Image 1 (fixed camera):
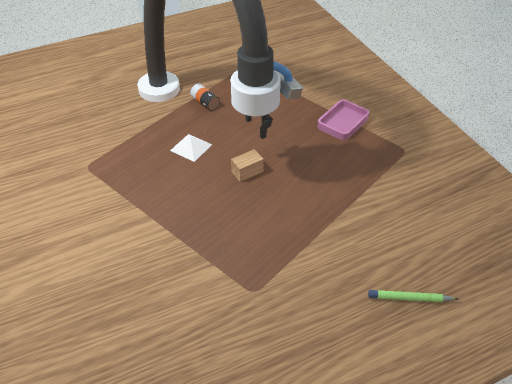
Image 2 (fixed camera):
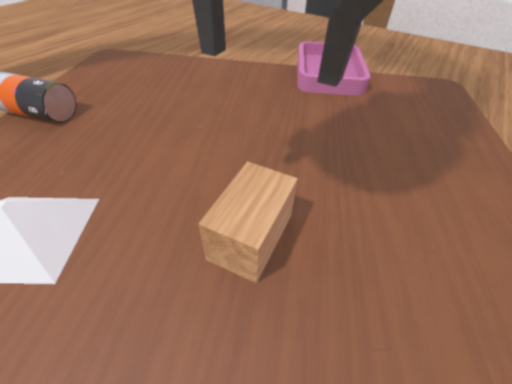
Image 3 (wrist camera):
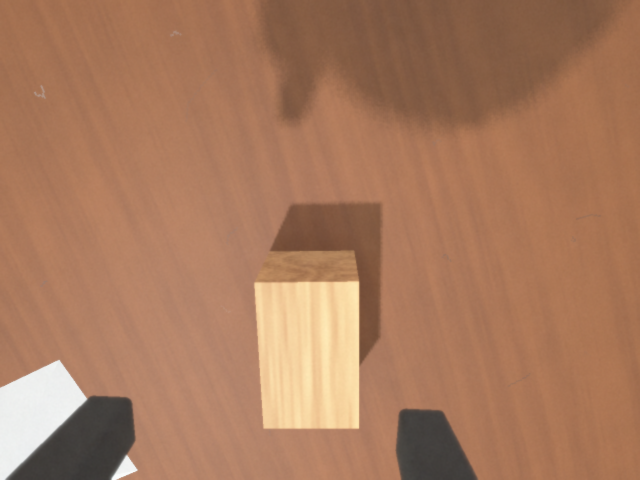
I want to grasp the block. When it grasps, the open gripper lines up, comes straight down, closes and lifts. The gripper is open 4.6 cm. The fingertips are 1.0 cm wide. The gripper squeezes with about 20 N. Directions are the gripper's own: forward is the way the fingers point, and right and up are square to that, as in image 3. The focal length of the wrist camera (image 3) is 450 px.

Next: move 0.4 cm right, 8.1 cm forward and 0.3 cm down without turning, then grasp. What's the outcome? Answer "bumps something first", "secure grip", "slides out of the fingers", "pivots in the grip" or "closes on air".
secure grip

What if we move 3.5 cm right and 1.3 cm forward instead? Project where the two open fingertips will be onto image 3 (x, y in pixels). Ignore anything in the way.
[334, 387] and [565, 397]

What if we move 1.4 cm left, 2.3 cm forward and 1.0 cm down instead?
[117, 392] and [317, 400]

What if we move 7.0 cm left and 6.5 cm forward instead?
[4, 278] and [147, 284]

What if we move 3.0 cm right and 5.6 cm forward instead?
[315, 302] and [473, 308]

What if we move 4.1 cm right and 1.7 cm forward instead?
[362, 376] and [583, 385]

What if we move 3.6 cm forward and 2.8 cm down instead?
[199, 424] and [370, 432]

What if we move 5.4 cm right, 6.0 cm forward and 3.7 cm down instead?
[389, 404] and [532, 410]
